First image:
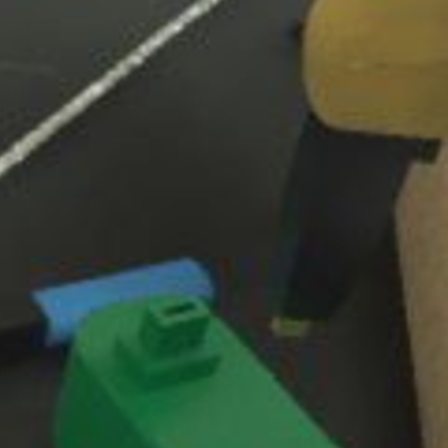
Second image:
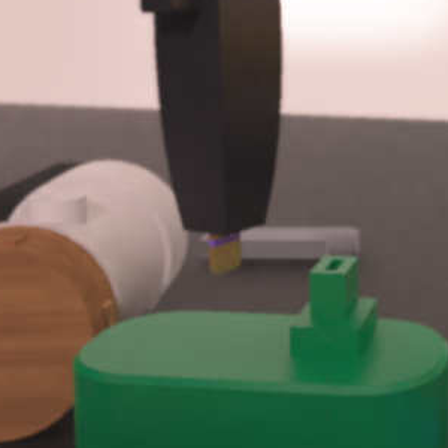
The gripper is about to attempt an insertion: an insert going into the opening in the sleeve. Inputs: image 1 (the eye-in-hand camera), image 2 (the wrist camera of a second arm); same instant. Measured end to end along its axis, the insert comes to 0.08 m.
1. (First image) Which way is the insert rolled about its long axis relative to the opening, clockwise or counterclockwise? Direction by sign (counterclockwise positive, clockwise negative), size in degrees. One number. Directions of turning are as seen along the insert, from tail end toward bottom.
-24
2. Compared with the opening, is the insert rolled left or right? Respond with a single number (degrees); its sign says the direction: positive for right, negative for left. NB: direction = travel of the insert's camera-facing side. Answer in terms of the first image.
-24
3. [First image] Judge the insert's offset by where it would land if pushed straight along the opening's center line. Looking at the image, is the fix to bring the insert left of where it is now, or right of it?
The fix is to bring it left.
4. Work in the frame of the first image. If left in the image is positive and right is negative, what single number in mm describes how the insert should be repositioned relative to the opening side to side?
+14.2 mm
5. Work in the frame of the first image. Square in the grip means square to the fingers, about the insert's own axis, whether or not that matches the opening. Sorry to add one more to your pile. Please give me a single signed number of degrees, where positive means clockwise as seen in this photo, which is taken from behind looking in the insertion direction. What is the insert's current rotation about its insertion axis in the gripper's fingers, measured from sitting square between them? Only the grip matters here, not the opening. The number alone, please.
10
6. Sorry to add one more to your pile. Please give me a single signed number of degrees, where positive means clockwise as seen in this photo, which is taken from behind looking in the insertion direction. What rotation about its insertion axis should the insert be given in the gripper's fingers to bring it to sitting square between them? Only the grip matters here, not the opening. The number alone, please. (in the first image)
-10
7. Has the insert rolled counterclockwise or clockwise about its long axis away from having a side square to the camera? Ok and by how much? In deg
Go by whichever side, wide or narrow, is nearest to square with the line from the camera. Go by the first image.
Hard to tell from this view: probably between 9° clockwise and 35° counterclockwise. I'd look again from closer, or from another side.
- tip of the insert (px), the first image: (287, 334)
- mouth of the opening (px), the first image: (179, 309)
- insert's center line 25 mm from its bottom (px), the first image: (345, 175)
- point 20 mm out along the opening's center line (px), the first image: (216, 183)
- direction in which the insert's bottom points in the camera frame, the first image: [-0.20, 0.83, 0.52]
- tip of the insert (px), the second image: (225, 270)
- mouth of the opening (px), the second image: (334, 264)
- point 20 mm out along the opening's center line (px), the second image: (333, 101)
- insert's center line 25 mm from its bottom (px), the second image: (219, 49)
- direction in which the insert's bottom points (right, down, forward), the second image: [0.01, 1.00, 0.10]
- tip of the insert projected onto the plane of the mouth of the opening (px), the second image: (226, 284)
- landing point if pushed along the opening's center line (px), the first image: (284, 344)
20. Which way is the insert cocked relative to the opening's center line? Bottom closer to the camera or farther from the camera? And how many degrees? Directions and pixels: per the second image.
0°
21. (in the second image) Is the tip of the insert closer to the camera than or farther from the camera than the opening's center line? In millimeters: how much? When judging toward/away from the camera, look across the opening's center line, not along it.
closer, 6.6 mm
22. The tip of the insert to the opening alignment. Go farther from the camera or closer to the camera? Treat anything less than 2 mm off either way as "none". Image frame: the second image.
farther
